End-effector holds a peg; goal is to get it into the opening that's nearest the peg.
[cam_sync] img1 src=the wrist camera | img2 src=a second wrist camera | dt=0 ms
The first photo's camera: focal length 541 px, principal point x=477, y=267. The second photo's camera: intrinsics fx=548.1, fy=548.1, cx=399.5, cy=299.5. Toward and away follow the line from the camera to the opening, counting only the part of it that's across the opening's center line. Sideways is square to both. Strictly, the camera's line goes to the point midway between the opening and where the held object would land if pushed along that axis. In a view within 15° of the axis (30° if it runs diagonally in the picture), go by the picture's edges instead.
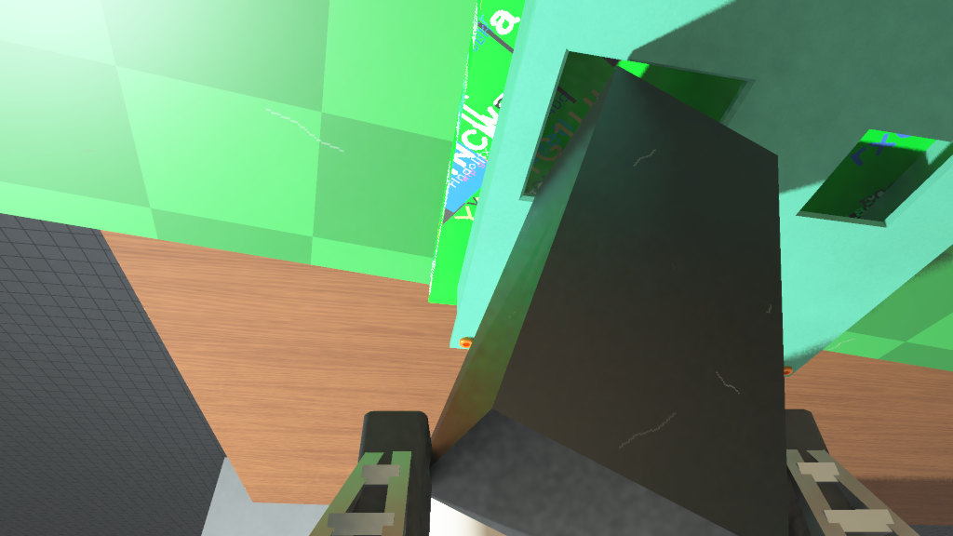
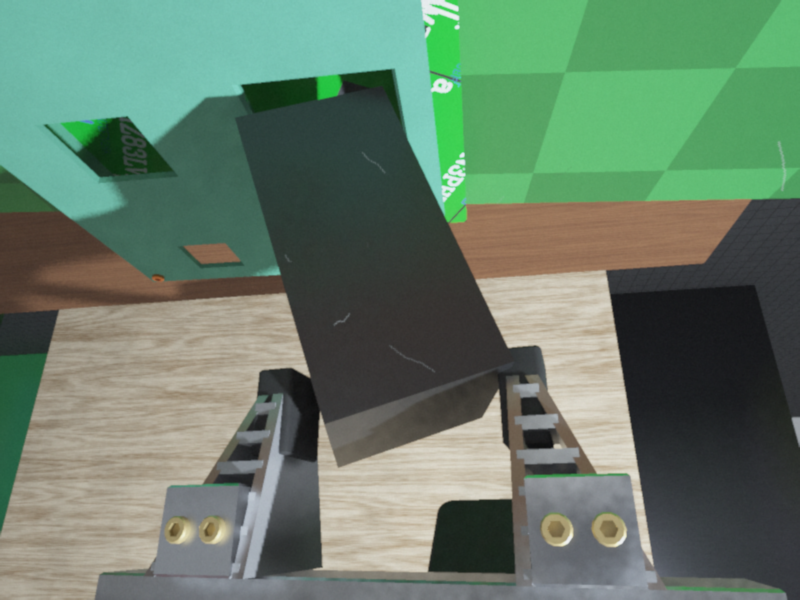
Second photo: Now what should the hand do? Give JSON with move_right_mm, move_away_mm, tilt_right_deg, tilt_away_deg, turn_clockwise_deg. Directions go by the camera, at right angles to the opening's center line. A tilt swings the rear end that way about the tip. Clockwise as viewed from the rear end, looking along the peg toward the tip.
{"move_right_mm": 3.8, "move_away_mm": -0.2, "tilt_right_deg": -18, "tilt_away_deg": 8, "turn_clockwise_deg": -10}
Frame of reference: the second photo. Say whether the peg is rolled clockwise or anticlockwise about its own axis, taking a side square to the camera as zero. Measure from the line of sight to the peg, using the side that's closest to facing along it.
clockwise
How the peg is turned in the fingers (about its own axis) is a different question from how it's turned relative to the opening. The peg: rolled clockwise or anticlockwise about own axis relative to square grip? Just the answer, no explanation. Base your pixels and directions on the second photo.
clockwise
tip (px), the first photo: x=645, y=173
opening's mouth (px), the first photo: x=625, y=146
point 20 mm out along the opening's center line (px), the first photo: x=642, y=201
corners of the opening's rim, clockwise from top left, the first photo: x=569, y=53, x=749, y=83, x=667, y=216, x=523, y=198
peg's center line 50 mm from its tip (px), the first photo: x=606, y=338
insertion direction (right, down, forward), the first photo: [-0.01, -0.76, 0.65]
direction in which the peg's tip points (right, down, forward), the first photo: [0.33, -0.70, 0.63]
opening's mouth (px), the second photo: x=332, y=132
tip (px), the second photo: x=317, y=154
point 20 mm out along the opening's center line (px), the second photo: x=329, y=189
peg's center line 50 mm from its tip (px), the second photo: x=371, y=299
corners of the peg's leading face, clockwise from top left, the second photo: x=234, y=117, x=382, y=85, x=381, y=183, x=263, y=213
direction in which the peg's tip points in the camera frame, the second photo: [-0.33, -0.83, 0.44]
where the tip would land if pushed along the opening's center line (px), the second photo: x=319, y=131
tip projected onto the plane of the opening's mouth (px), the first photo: x=638, y=151
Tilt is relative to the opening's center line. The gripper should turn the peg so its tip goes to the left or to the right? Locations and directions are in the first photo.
So the tip goes to the left.
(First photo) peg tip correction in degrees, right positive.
-17
